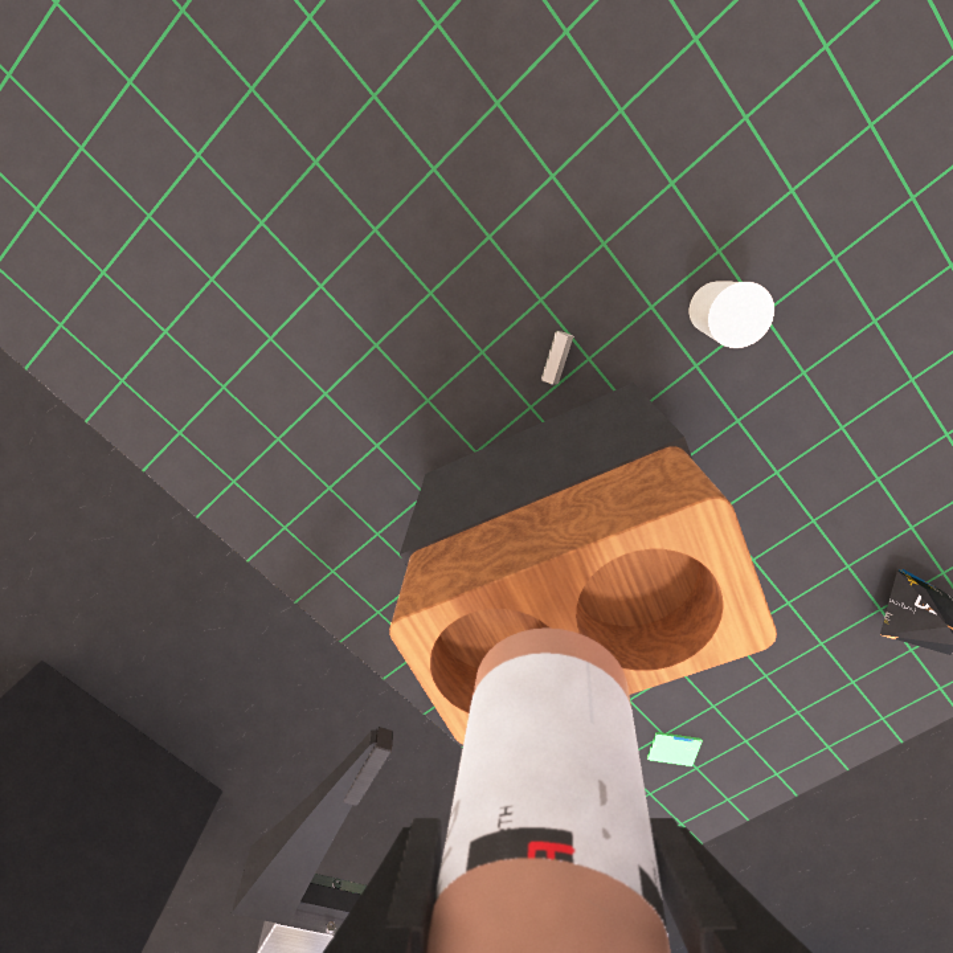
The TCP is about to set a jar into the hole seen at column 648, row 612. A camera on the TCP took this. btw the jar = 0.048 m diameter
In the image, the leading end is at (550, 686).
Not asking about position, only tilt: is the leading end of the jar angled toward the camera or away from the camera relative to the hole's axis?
Away
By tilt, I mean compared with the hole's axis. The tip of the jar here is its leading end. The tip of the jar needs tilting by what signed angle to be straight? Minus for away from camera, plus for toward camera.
+2°
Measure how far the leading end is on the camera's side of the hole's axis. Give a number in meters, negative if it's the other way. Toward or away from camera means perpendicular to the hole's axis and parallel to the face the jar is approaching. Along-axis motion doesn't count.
-0.0056
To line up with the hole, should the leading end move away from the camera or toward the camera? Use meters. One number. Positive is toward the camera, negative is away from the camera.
0.0056
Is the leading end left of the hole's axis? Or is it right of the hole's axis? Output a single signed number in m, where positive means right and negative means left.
-0.0370
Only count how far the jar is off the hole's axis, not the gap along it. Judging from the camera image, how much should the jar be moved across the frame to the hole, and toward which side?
37.0 mm toward the right
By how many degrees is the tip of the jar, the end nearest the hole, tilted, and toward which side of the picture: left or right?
5° to the right
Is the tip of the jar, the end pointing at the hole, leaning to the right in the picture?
Yes
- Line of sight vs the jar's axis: 41 degrees
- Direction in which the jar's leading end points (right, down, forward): [0.13, -0.37, 0.92]
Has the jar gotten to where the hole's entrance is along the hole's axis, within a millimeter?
No
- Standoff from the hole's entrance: 0.0194 m
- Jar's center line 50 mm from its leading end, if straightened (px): (567, 834)
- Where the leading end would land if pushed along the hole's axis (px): (546, 647)
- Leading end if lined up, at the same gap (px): (663, 649)
